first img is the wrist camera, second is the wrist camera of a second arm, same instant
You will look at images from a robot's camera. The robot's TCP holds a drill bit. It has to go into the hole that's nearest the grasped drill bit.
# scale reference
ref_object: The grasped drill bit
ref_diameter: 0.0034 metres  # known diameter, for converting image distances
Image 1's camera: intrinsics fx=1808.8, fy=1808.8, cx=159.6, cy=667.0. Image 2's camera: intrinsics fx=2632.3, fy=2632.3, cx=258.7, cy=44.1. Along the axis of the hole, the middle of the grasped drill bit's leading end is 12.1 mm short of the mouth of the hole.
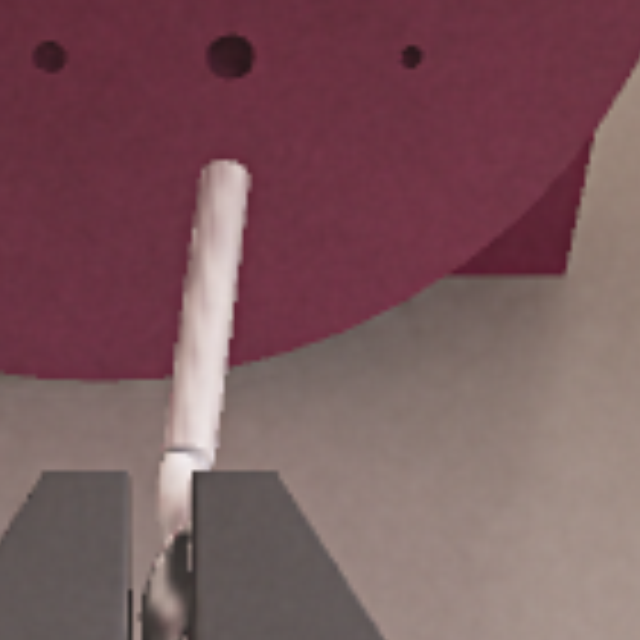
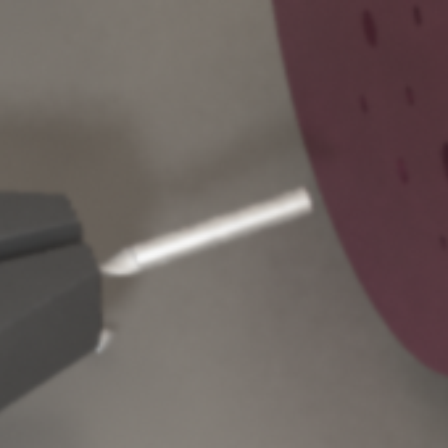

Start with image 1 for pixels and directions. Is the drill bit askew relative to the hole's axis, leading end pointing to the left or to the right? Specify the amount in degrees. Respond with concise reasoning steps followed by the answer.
Leading end at (225, 173)
30 mm back along its center line: (175, 555)
If it were straight, that would be at (237, 476)
The difference has a component of 67.9 px to the left
At about 16.64 px/mm, that's 67.9 / 16.64 = 4.1 mm
Its rear end leans asin(4.1 / 30) = 8° that way, so its leading end points to the right
So: Right, 8°

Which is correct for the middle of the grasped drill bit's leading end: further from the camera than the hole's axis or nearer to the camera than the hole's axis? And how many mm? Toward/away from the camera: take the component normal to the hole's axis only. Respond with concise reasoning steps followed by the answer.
Image 1: leading end at (225, 173), hole at (230, 57)
Image 2: leading end at (311, 198), hole at (402, 171)
Let g be the gap along the axis, d the offset away from image 1's camera, and s the offset to the right in image 1
s ≈ -0.7 mm
In image 1 it looks 7.5 mm out along the axis: 0.52 g + 0.85 d = 7.5
In image 2 it looks 11.9 mm out along the axis: 0.95 g + 0.22 d - 0.23 s = 11.9
Solving: g = 12.0 mm, d = 1.5 mm
So: Further, 1.5 mm

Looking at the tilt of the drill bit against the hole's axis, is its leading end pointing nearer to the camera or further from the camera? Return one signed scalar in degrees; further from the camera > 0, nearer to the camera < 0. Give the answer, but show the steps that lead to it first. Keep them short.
If it were straight, the drill bit would be seen about 35° from end-on
It's seen about 50° from end-on
Its rear end leans 50 - 35 = 15° further from the camera, so its leading end points nearer to the camera
So: -15

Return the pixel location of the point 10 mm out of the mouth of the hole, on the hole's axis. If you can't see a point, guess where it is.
(234, 136)

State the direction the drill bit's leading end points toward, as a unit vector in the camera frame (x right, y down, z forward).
[0.12, -0.90, 0.41]

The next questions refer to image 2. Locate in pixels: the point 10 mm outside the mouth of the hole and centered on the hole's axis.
(328, 189)

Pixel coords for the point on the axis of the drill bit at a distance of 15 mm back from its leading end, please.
(198, 237)

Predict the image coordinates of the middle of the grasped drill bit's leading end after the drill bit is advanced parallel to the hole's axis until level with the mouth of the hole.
(399, 176)

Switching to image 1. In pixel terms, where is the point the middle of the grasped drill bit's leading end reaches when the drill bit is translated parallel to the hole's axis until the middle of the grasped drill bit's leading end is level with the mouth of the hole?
(221, 76)
